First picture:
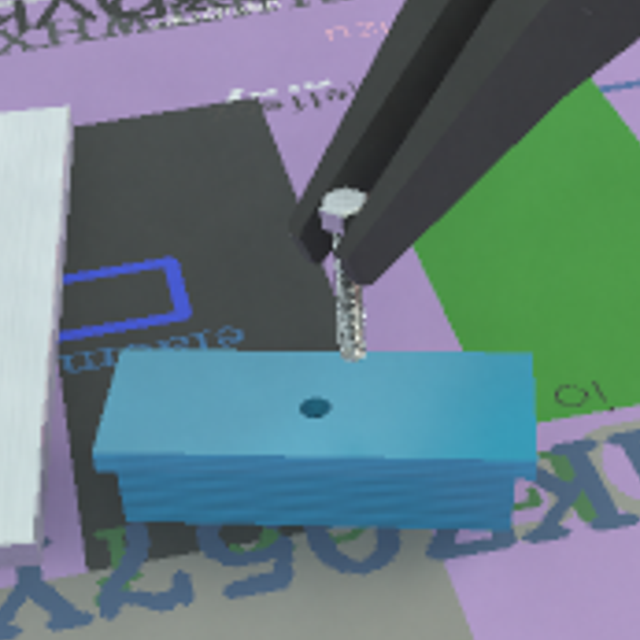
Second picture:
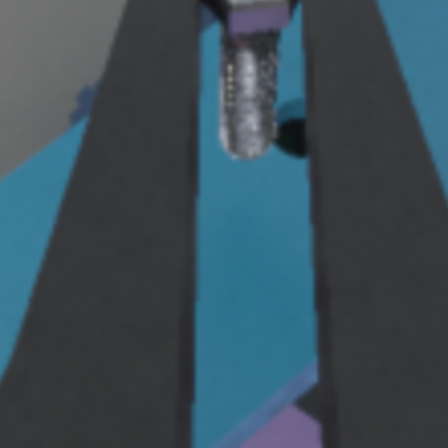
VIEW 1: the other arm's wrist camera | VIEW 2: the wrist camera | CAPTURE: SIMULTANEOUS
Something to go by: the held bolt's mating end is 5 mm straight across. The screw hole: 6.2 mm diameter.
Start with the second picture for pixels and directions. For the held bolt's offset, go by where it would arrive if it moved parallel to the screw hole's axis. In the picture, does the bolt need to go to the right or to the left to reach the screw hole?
It needs to go to the right.
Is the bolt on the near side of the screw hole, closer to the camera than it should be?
Yes
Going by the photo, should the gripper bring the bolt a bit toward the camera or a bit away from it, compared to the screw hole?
A bit away from the camera, 5.7 mm.
